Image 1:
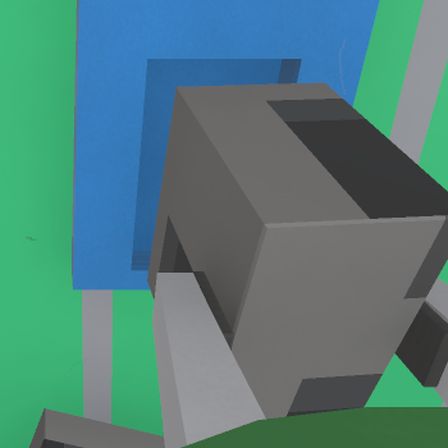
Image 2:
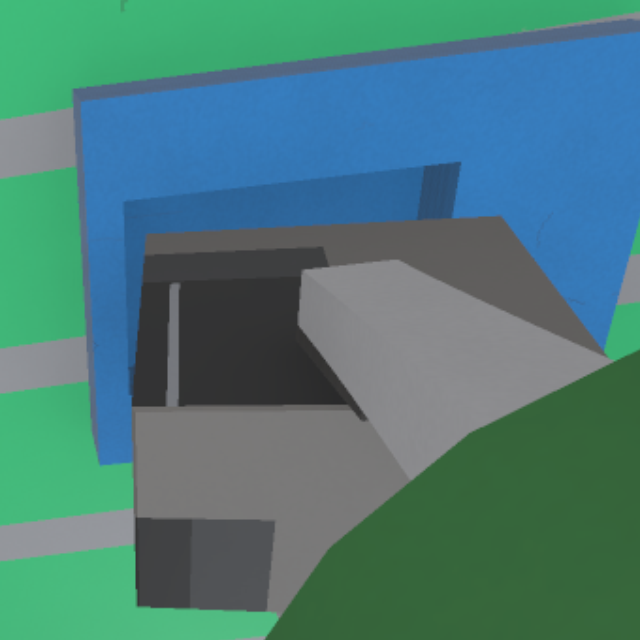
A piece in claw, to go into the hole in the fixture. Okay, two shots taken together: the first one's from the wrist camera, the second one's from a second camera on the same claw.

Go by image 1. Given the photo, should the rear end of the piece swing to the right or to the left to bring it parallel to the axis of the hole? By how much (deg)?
5 deg left
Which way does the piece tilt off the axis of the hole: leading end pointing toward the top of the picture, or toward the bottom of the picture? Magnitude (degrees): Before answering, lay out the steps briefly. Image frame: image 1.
Leading end at (225, 191)
50 mm back along its center line: (316, 343)
If it were straight, that would be at (303, 297)
The difference has a component of 50.7 px toward the bottom of the picture
At about 5.34 px/mm, that's 50.7 / 5.34 = 9.5 mm
Its rear end leans asin(9.5 / 50) = 11° that way, so its leading end points toward the top of the picture
Answer: 11 deg up
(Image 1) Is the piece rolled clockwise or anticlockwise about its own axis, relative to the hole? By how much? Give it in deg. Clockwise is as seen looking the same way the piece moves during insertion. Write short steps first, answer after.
Across its leading end, its midline runs from (161, 194) to (288, 188)
Matched to the hole, that would run from (161, 194) to (288, 188)
So it's rolled about 0°
Answer: 0 deg
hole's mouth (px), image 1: (208, 174)
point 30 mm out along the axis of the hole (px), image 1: (241, 220)
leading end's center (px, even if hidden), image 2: (305, 319)
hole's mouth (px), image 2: (283, 286)
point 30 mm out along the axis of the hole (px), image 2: (345, 356)
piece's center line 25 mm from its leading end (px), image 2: (325, 403)
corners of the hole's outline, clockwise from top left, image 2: (123, 201), (461, 161), (428, 364), (129, 395)
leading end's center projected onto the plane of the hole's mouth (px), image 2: (283, 293)
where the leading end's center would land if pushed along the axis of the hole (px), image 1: (213, 174)
